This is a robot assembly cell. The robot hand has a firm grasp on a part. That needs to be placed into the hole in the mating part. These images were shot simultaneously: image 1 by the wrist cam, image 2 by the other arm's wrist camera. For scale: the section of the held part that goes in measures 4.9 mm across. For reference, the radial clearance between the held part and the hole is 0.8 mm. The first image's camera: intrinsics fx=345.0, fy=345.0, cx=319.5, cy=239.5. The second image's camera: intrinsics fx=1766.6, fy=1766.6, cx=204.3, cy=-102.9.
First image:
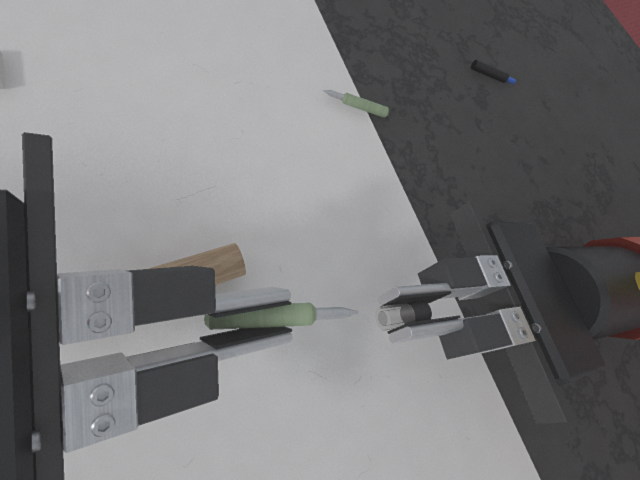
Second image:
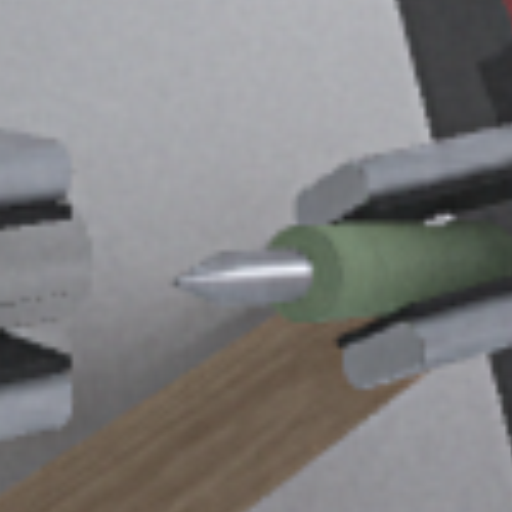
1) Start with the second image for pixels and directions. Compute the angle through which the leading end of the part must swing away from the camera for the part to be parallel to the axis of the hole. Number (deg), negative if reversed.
18.7

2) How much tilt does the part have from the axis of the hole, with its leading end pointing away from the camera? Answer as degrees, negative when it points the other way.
-18.7

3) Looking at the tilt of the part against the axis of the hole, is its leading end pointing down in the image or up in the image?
Up
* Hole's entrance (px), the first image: x=382, y=318
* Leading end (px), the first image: x=358, y=312
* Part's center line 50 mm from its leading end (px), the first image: x=236, y=316
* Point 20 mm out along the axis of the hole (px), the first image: x=343, y=324
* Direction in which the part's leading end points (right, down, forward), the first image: [0.99, 0.00, 0.17]
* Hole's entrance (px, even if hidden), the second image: x=57, y=254
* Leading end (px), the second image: x=176, y=282
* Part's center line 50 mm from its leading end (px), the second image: x=443, y=264
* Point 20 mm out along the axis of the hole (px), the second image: x=246, y=220
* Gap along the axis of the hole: 11.6 mm
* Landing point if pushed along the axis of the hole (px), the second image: x=63, y=304
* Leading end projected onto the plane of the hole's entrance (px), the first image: x=380, y=309

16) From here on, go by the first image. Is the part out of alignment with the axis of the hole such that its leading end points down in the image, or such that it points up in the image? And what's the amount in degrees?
Down, 6.2°

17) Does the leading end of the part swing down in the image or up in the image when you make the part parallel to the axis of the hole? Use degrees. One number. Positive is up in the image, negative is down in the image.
6.2
